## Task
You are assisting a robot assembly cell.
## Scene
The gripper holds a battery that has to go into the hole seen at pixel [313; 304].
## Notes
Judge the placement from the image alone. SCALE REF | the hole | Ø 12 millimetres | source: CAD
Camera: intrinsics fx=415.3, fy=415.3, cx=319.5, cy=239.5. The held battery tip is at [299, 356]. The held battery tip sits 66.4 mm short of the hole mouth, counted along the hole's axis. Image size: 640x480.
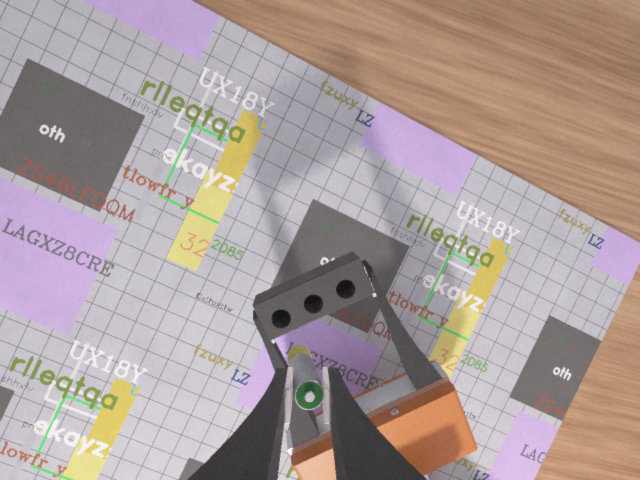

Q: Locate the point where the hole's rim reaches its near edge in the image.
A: [312, 294]

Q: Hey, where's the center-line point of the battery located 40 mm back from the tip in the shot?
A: [308, 391]

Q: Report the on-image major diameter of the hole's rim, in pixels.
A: 20 px

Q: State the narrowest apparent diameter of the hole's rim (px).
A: 19 px

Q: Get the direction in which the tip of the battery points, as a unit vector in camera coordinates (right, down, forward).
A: [-0.13, -0.03, 0.99]

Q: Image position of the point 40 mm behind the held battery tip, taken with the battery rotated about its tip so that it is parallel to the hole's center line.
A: [302, 398]

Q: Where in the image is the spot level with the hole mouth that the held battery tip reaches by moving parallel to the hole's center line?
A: [296, 315]

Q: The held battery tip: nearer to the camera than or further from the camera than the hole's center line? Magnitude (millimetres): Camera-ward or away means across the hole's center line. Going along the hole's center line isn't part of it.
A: further, 5.2 mm

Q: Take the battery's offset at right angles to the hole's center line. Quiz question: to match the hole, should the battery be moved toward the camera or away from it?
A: Toward it

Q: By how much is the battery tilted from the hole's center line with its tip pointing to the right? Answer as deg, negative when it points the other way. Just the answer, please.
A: -4

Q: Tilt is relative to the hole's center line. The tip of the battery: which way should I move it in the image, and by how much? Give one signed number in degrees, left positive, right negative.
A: -4°

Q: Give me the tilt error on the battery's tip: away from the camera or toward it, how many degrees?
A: Away from the camera, 3°

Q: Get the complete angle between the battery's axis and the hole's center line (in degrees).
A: 5°
